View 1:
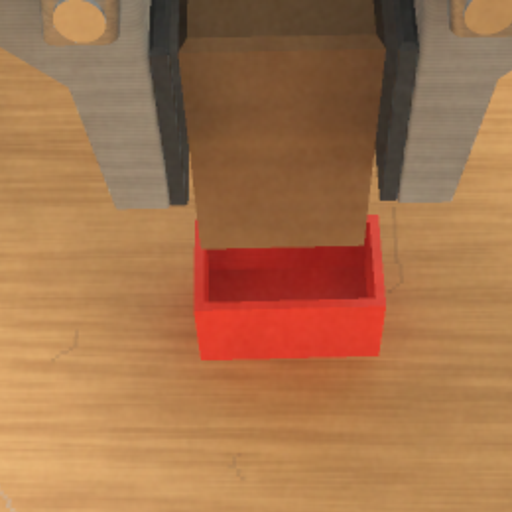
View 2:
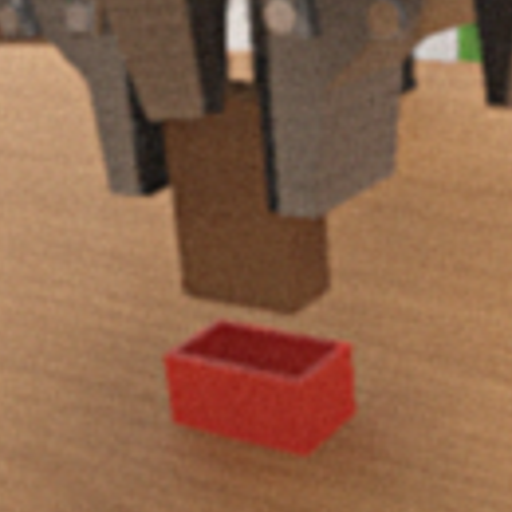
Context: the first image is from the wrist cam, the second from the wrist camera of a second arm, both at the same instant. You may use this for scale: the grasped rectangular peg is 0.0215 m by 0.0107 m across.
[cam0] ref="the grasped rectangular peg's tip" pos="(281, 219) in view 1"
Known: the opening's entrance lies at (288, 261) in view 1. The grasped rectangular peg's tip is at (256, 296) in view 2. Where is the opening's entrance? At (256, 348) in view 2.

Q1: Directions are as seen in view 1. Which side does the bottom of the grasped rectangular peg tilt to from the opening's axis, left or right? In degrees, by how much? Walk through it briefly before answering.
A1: Bottom at (281, 219)
30 mm back along its center line: (280, 40)
If it were straight, that would be at (279, 39)
The difference has a component of 1.1 px right
At about 9.19 px/mm, that's 1.1 / 9.19 = 0.1 mm
Its rear end leans asin(0.1 / 30) = 0° that way
Final answer: 0°
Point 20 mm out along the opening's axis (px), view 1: (288, 163)
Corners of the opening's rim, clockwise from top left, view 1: (204, 226), (369, 222), (375, 298), (203, 302)
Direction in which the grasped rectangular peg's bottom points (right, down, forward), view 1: [0.00, 0.43, 0.90]
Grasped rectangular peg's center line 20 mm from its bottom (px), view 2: (245, 177)
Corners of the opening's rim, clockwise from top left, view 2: (174, 352), (220, 321), (340, 344), (297, 378)
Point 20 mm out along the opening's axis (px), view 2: (246, 233)
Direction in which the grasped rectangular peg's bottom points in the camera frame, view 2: [0.05, 0.89, 0.46]
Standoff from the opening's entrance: 9.3 mm
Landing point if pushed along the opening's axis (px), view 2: (261, 349)
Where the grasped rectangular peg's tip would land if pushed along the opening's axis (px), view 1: (281, 262)
